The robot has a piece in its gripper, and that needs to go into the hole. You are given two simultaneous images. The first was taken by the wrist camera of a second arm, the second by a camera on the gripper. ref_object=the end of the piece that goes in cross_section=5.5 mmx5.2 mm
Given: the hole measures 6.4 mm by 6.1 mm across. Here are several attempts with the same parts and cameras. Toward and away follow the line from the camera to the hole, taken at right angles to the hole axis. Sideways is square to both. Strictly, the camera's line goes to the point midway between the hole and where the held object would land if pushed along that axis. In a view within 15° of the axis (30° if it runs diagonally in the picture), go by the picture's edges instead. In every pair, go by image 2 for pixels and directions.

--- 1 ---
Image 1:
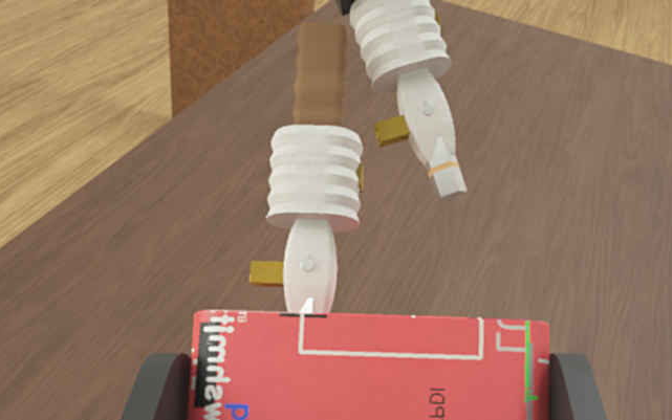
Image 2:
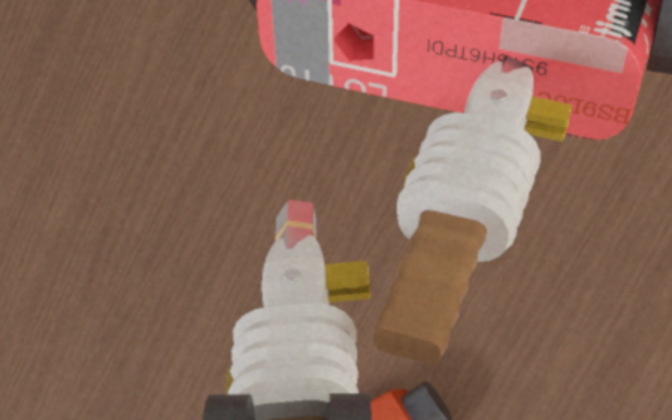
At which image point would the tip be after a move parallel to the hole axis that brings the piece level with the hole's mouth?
[355, 102]

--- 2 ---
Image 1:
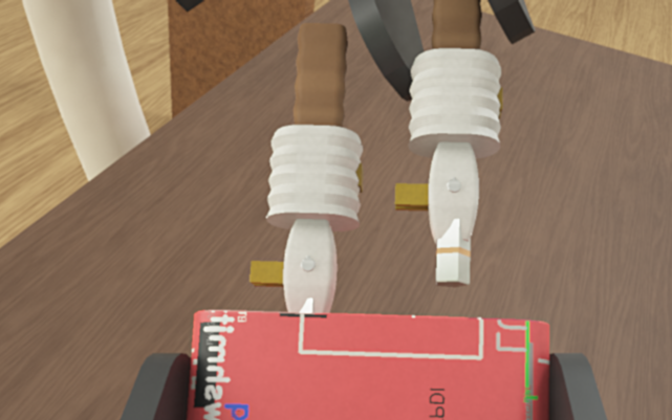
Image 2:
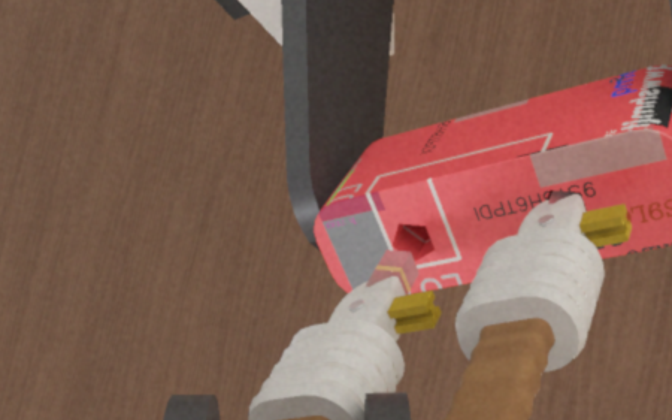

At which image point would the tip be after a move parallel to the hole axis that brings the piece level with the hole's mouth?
[413, 241]

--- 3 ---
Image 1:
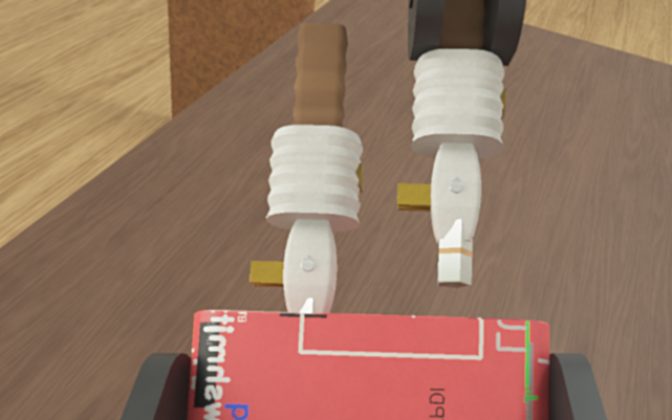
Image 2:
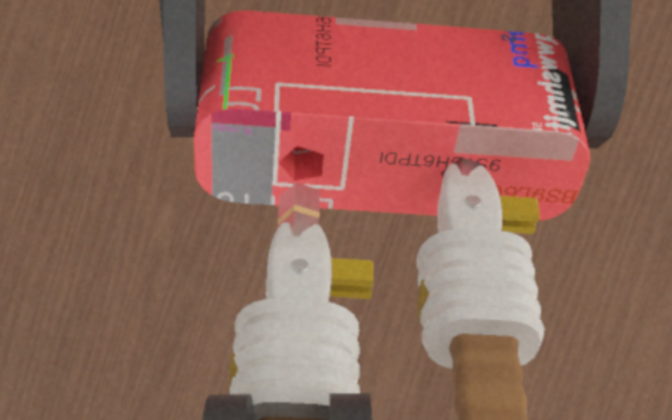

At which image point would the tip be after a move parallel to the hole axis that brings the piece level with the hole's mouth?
[301, 163]

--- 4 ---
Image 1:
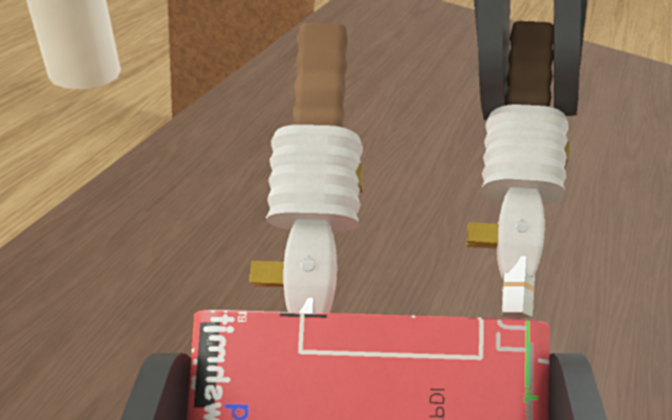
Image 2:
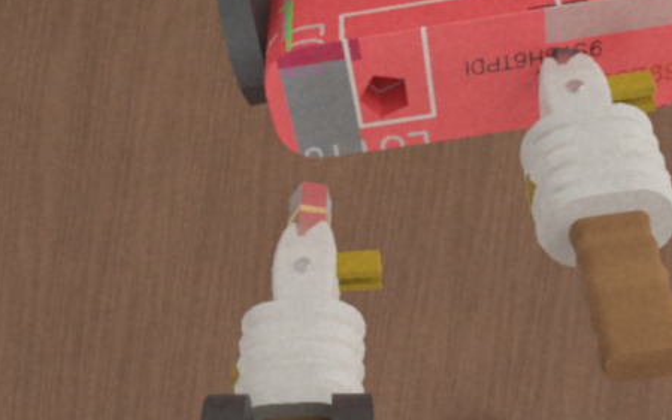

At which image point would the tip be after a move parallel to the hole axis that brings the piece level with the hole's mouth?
[312, 178]
